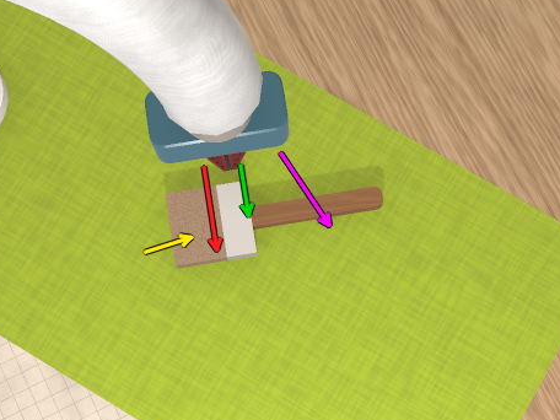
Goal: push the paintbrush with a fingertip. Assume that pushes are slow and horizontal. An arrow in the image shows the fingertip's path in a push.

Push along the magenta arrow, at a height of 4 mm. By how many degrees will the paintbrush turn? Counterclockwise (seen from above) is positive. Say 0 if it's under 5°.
-16
